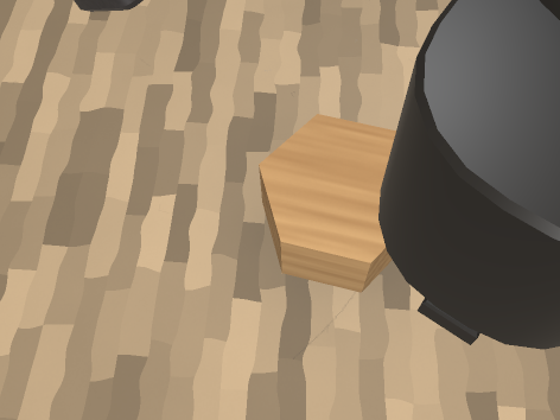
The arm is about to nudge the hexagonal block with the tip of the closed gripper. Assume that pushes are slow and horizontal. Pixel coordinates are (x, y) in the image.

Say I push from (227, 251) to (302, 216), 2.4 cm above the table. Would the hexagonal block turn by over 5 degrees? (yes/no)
no
